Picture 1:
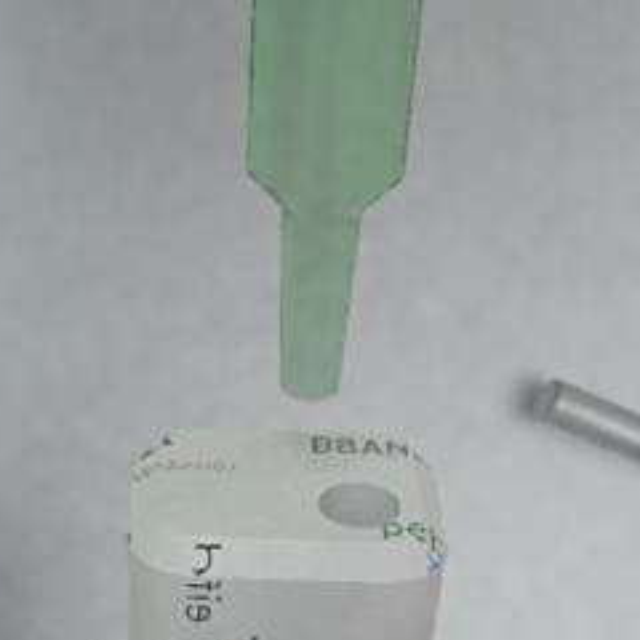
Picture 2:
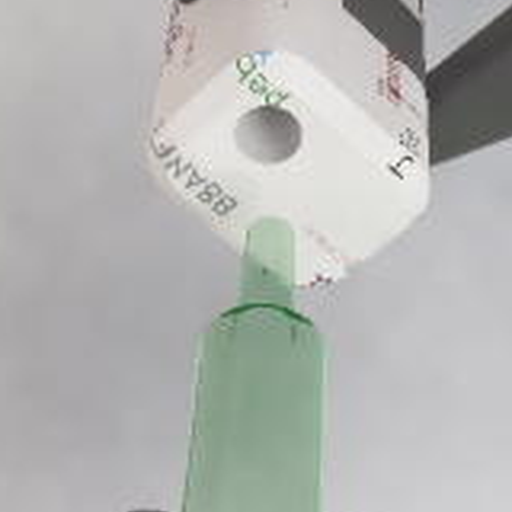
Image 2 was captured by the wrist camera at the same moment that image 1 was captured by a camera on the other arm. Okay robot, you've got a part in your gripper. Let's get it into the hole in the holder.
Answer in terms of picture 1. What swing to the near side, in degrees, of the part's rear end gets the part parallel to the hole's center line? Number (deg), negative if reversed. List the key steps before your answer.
If it were straight, the part would be seen about 61° from end-on
It's seen about 61° from end-on
Its rear end leans 61 - 61 = 0°
Answer: 0

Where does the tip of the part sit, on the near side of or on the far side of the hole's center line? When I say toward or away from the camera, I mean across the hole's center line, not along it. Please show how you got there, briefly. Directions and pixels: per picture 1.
Picture 1: tip at (309, 386), hole at (359, 504)
Picture 2: tip at (270, 236), hole at (268, 135)
Let g be the gap along the axis, d the offset away from picture 1's camera, and s the offset to the right in picture 1
s ≈ -4.8 mm
In picture 1 it looks 9.0 mm out along the axis: 0.83 g + 0.55 d + 0.01 s = 9.0
In picture 2 it looks 1.0 mm across the axis (right is positive): -0.72 d - 0.7 s = 1.0
Solving: g = 8.7 mm, d = 3.3 mm
Answer: far side

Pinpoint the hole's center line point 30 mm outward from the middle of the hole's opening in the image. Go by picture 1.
(397, 135)

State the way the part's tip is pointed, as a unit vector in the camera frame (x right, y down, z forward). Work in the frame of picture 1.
[-0.02, 0.77, 0.63]

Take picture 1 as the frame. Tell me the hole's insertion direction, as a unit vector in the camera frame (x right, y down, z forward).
[-0.02, 0.77, 0.63]

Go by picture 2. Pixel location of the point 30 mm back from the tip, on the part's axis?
(255, 448)

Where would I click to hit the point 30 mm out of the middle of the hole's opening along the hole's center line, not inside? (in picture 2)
(252, 329)

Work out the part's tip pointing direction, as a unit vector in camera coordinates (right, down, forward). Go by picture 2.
[0.09, -0.71, 0.70]

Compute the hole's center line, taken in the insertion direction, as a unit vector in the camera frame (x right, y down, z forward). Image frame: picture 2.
[0.09, -0.71, 0.70]

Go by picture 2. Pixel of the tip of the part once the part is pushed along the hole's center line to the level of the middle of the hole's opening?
(274, 185)

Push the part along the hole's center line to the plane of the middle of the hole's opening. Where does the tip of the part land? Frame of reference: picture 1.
(302, 478)
